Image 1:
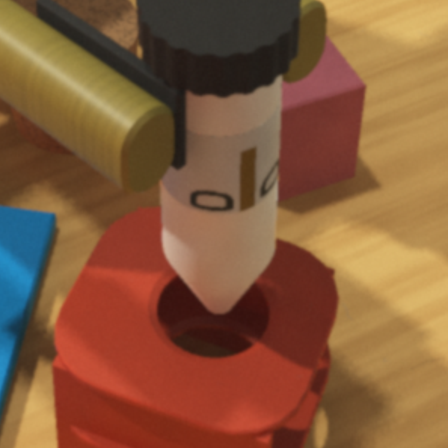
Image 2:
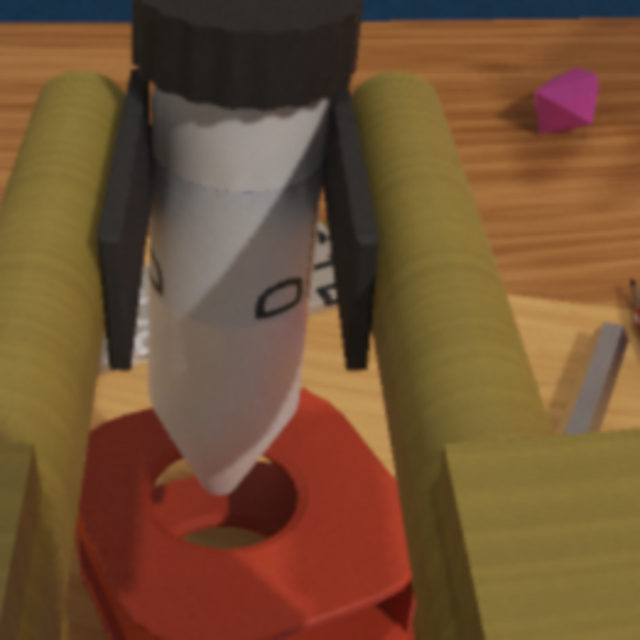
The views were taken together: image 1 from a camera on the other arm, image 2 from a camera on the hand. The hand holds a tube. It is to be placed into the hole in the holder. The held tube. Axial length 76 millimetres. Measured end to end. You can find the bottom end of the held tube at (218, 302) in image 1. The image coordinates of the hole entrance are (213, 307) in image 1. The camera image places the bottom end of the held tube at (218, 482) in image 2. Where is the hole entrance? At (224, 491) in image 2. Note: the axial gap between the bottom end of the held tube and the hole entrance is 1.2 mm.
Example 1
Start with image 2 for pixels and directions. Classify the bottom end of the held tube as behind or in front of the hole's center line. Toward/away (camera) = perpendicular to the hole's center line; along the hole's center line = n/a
behind
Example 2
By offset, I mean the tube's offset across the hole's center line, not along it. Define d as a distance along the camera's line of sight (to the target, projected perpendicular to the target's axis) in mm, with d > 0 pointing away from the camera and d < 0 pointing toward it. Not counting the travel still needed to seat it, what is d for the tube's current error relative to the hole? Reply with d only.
1
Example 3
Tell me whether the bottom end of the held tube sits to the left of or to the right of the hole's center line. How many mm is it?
left, 1 mm
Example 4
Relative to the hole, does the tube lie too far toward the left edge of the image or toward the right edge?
It lies too far toward the left edge.
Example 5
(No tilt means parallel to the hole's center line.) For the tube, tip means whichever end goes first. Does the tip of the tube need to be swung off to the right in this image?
Yes.
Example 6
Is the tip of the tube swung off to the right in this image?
No.
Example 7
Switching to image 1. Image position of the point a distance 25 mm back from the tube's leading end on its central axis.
(218, 215)
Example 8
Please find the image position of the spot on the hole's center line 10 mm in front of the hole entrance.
(214, 272)
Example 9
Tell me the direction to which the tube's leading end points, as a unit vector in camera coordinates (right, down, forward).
[0.04, 0.78, 0.62]
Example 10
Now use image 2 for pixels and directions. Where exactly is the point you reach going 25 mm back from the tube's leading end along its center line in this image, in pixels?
(226, 353)
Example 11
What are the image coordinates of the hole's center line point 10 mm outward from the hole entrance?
(224, 443)
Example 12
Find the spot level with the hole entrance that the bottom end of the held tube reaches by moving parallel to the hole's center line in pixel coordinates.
(218, 488)
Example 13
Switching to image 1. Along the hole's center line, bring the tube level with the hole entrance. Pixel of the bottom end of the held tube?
(218, 306)
